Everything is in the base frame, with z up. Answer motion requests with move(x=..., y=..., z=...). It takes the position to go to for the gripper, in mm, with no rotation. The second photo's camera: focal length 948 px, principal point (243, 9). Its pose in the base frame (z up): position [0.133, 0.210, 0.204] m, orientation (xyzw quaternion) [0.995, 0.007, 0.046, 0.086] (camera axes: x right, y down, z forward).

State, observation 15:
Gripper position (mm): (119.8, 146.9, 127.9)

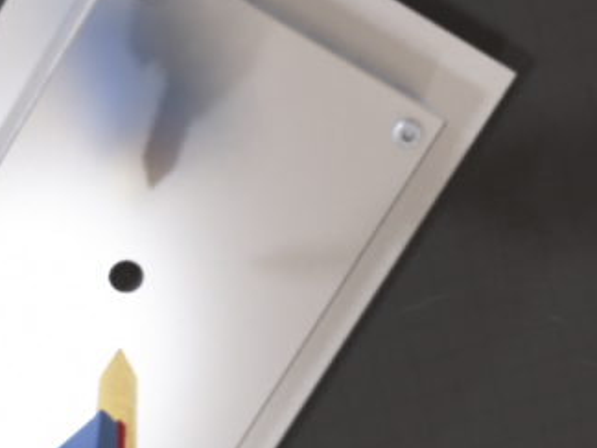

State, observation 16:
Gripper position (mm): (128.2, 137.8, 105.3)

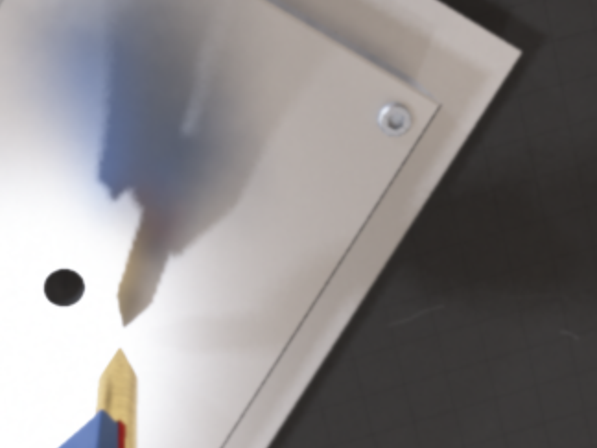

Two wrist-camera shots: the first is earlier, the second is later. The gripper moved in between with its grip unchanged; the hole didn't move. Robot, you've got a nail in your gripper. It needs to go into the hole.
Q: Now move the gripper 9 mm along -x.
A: move(x=119.2, y=137.8, z=105.3)
